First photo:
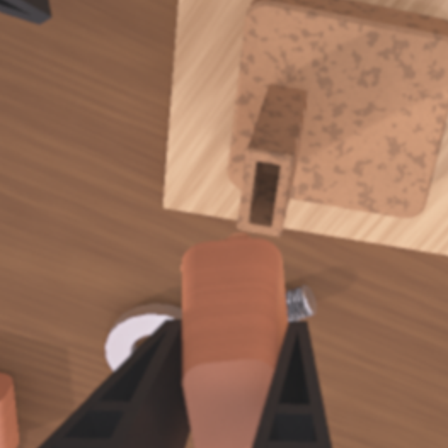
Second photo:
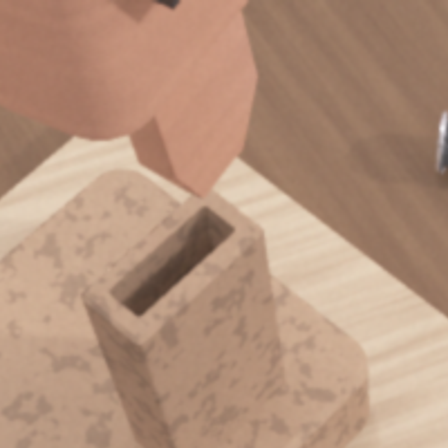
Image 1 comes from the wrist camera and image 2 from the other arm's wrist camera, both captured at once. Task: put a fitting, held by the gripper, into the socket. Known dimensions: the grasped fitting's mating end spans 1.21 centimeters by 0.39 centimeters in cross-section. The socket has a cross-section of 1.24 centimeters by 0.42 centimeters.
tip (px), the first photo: (242, 248)
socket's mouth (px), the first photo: (264, 194)
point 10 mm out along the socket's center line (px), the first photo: (256, 224)
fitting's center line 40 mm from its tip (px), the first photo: (237, 425)
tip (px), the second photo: (214, 169)
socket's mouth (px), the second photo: (172, 260)
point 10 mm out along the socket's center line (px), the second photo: (155, 193)
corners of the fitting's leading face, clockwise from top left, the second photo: (224, 140), (243, 147), (203, 199), (184, 191)
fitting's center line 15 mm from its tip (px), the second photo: (172, 32)
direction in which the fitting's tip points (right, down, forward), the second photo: [0.10, 0.46, 0.88]
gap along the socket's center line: 10 mm
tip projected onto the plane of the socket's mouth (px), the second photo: (226, 234)
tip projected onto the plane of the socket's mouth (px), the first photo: (250, 218)
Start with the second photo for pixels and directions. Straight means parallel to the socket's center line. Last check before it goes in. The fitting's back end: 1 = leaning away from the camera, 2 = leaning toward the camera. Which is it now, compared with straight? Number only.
1
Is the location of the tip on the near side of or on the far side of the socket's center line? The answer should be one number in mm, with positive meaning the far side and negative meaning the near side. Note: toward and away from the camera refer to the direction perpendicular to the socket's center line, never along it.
2
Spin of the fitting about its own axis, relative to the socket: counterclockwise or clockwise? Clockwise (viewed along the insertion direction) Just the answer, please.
counterclockwise
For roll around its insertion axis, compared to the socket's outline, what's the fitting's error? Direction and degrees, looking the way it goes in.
Counterclockwise 12°
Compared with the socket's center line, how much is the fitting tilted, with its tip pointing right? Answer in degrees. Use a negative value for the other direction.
4
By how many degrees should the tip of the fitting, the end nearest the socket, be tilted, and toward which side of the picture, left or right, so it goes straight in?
4° to the left
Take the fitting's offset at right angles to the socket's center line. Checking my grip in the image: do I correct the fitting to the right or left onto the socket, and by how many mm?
Left, 5 mm
